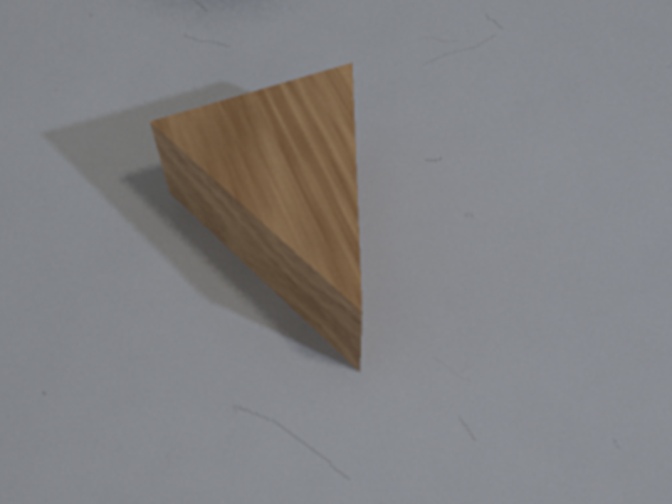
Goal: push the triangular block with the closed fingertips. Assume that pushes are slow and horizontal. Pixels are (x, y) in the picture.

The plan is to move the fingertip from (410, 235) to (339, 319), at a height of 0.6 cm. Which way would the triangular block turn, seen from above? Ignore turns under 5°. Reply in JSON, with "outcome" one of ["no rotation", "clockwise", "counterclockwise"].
{"outcome": "clockwise"}
